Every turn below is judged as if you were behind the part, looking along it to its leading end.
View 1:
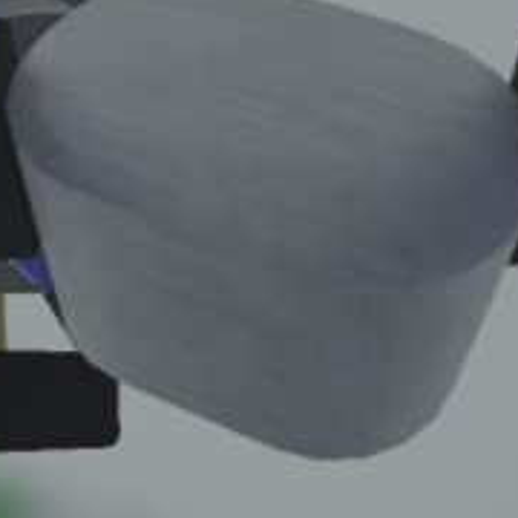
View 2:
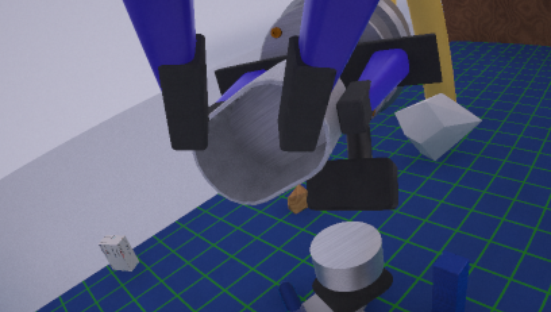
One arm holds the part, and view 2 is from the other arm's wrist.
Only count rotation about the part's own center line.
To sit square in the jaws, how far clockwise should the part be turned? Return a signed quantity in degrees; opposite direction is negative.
-25
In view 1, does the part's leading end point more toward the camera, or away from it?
Away
